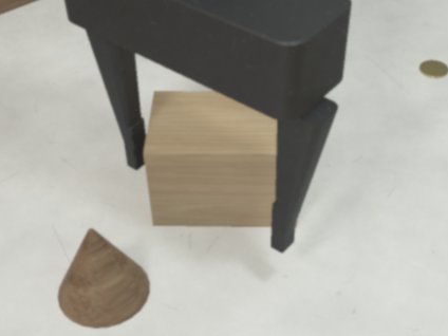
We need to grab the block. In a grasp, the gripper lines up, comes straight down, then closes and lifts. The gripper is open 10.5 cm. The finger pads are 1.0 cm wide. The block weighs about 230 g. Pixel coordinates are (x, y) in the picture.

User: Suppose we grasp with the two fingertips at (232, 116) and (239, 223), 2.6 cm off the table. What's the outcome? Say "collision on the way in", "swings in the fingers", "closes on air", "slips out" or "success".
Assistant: success
